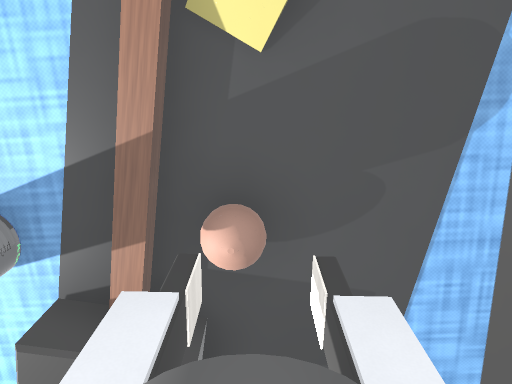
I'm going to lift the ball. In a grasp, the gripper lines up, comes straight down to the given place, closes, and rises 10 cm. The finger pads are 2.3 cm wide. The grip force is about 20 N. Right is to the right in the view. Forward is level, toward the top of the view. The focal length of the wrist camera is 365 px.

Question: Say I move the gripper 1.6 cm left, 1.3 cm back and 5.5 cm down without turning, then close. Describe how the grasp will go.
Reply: The fingers miss it, and close on air.
